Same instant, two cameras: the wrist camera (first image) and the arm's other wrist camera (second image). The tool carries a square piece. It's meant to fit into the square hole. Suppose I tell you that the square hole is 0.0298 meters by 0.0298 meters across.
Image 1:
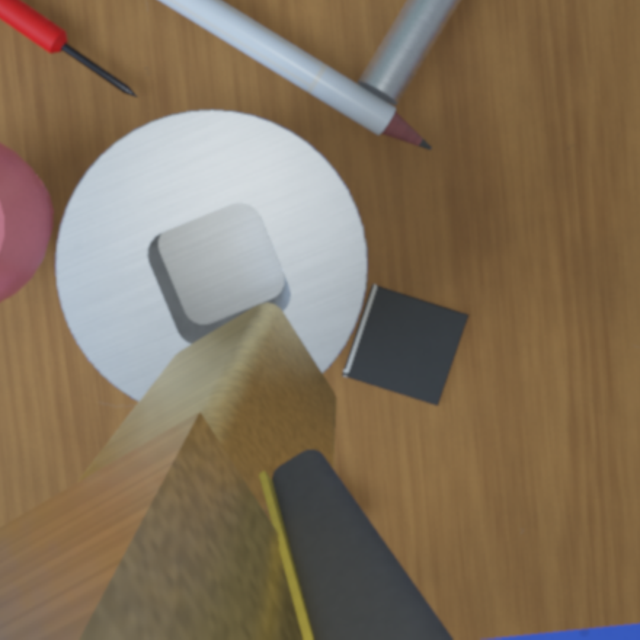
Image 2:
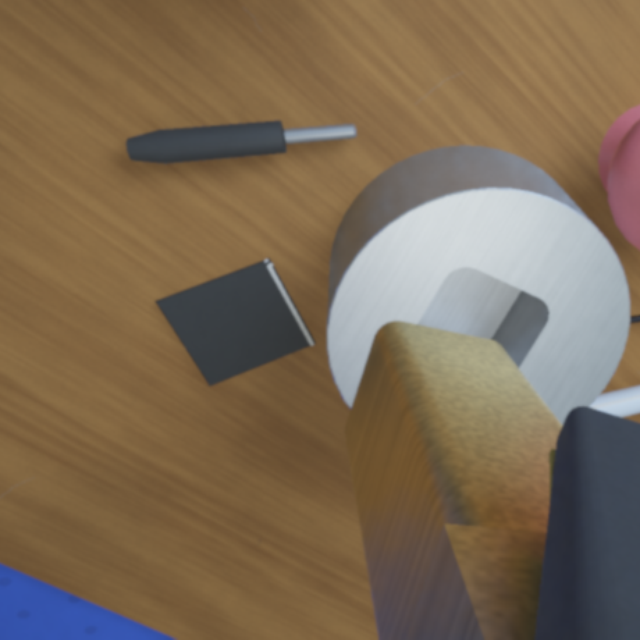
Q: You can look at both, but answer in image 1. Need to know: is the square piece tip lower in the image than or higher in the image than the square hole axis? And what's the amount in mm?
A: 17 mm lower
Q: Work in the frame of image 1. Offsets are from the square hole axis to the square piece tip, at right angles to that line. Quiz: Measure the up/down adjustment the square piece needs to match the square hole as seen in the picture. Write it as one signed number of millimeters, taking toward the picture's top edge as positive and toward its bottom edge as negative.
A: +17 mm
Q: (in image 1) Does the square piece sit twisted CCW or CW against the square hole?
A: It sits twisted 10.4° CCW.
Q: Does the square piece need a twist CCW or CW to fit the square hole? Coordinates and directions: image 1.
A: It needs a 10.4° twist CW.
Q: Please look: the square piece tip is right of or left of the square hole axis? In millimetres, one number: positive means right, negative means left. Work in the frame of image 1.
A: 8
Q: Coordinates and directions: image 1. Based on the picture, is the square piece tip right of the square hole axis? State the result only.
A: yes
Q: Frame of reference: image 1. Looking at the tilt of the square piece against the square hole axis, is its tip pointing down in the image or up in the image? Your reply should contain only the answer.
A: up
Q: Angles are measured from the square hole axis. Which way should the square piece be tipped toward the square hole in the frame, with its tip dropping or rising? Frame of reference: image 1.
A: dropping
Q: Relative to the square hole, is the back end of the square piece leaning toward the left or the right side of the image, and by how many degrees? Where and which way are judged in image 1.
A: Toward the left side, 8.1 degrees
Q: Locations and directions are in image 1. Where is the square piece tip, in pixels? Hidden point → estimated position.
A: [253, 382]
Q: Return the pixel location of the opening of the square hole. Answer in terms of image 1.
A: [219, 274]
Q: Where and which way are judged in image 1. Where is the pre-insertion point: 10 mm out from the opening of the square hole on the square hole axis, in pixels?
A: [218, 280]
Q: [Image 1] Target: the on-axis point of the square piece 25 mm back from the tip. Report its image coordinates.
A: [234, 430]
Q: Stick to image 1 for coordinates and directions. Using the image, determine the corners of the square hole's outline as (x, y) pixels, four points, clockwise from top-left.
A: [139, 241], [252, 195], [297, 307], [186, 352]
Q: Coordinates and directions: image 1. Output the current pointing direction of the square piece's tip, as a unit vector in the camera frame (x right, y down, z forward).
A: [0.14, -0.12, 0.98]
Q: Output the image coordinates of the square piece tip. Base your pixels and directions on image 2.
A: [426, 390]
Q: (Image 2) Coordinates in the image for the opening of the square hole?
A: [478, 332]
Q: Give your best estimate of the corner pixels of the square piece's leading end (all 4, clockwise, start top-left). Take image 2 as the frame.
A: [384, 321], [500, 346], [465, 453], [347, 437]
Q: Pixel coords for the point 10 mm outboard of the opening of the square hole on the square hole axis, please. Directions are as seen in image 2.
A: [485, 351]
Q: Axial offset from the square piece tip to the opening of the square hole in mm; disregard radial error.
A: 39 mm
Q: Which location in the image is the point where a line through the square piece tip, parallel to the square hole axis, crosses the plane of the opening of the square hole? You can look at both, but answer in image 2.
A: [411, 308]
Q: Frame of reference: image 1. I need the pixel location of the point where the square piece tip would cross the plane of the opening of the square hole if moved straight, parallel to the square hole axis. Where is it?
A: [250, 340]
